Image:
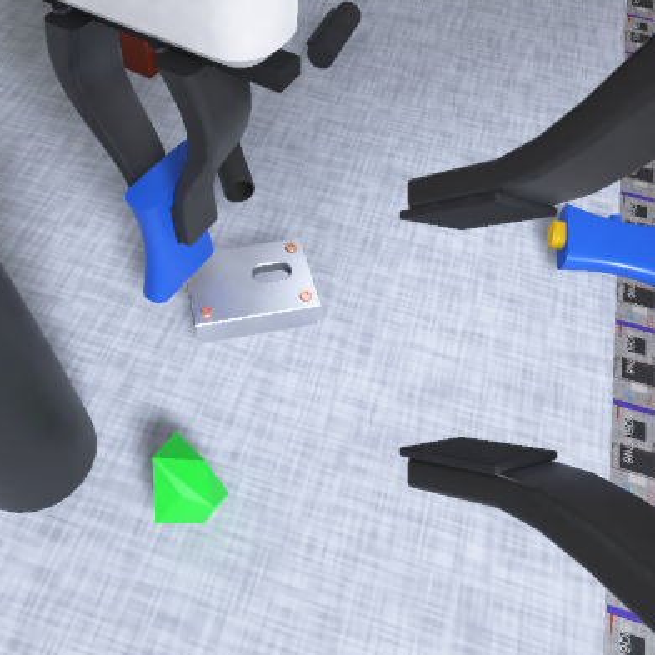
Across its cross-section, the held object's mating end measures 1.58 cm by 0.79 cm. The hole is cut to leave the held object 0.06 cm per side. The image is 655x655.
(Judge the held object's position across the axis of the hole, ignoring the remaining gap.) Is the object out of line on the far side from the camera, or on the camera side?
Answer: On the camera side, 4 mm.

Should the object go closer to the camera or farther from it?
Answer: Farther

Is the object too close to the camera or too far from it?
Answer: Too close

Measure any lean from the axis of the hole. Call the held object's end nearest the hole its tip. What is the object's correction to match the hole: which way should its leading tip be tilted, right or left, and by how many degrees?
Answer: Right, 2 degrees

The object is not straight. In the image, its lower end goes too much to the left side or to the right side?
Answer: left

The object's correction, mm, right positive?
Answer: 39 mm

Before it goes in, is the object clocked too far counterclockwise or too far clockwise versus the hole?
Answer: counterclockwise

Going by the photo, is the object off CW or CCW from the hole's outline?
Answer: It's off 44° CCW.

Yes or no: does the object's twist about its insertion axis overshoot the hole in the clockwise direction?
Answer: No
